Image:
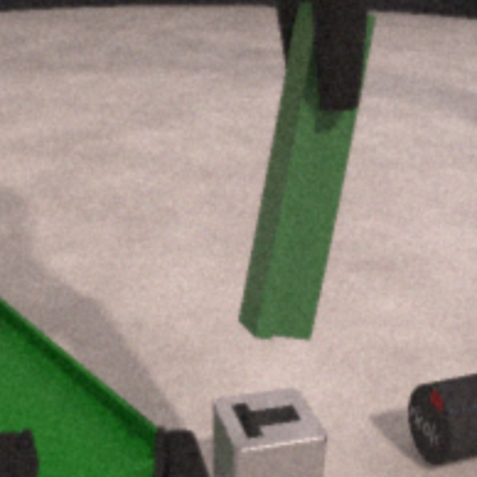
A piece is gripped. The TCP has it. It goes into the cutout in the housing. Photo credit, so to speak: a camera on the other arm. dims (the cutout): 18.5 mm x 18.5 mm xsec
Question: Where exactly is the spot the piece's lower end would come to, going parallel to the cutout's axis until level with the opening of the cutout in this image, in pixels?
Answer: (272, 411)
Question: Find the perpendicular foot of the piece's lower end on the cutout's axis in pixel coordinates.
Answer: (271, 338)
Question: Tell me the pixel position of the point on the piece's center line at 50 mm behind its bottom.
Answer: (310, 161)
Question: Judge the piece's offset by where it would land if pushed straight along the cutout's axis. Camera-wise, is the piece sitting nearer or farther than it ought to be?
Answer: farther
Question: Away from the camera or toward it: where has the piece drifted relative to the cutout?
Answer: Away from it
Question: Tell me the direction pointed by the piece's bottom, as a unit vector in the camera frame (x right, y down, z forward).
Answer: [-0.18, 0.93, 0.32]
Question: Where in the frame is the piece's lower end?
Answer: (276, 332)
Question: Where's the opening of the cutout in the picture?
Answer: (268, 416)
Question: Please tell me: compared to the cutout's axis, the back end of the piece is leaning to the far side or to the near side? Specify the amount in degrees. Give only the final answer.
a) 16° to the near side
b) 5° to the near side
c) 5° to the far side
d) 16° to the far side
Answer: d
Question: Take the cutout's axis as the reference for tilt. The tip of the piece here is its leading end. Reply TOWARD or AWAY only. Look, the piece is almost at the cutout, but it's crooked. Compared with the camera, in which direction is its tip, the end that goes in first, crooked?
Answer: TOWARD
